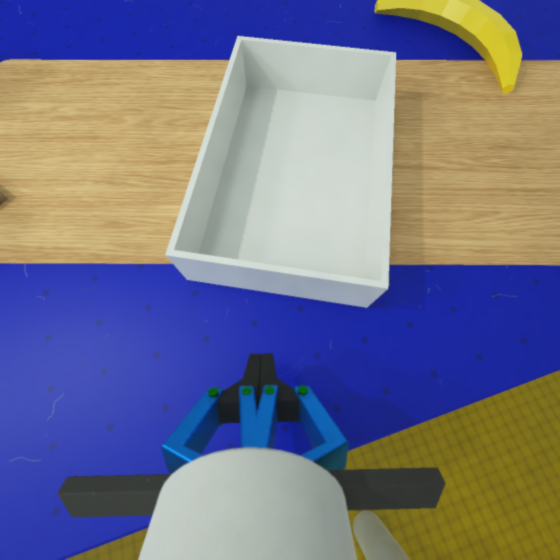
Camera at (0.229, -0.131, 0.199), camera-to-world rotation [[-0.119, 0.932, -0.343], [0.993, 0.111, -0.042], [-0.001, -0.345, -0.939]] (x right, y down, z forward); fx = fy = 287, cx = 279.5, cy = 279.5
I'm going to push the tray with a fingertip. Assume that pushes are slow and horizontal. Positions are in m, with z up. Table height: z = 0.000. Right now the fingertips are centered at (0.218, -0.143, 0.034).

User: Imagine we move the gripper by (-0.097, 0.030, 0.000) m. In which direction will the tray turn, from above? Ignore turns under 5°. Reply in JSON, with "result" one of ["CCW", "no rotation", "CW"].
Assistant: {"result": "CCW"}

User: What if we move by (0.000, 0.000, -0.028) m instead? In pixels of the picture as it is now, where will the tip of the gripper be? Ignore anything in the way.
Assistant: (264, 366)

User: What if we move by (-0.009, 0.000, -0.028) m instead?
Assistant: (266, 352)

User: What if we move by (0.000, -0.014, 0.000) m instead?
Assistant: (237, 360)

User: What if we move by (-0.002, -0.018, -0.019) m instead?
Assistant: (235, 358)

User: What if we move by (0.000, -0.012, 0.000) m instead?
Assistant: (240, 361)

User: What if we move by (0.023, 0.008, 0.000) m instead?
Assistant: (270, 409)

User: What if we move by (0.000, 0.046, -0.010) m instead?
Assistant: (341, 374)
